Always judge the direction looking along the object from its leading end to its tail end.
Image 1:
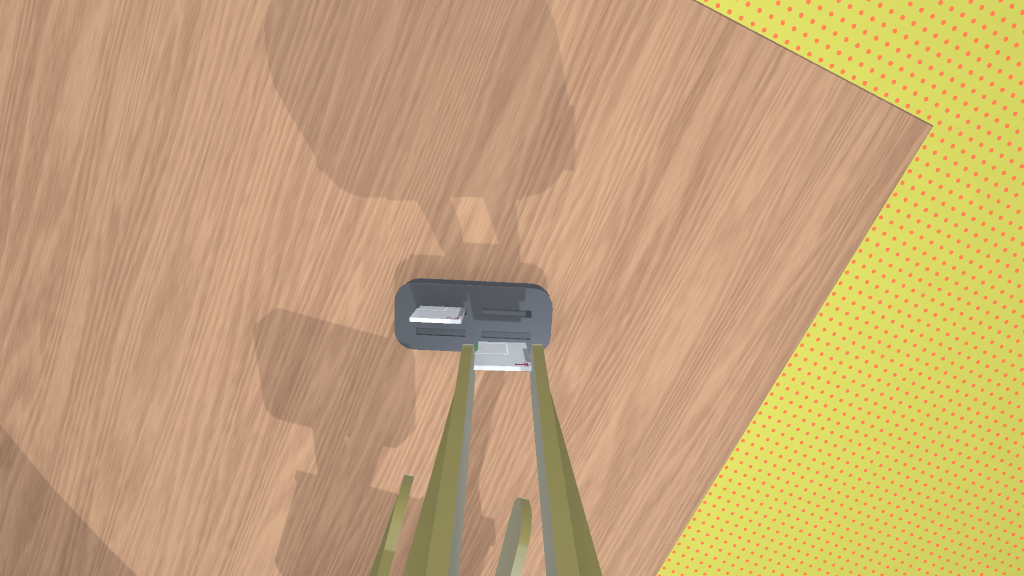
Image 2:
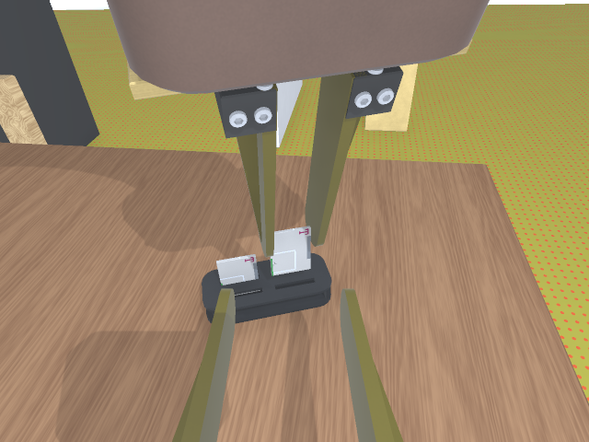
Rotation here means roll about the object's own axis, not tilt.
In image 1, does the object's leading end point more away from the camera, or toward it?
away

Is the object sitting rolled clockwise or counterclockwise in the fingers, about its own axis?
counterclockwise

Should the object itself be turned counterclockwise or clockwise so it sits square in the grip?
clockwise
